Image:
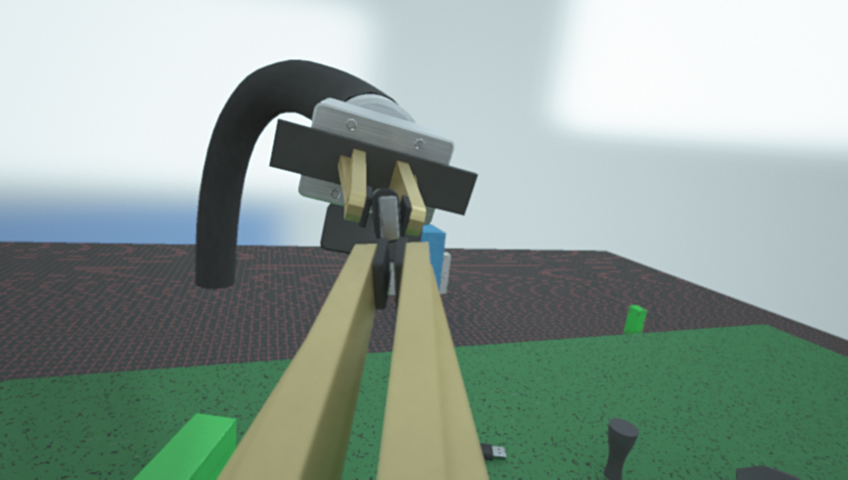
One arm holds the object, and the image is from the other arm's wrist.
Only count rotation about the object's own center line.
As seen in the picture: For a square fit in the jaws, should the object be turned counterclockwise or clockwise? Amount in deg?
Clockwise, 18°
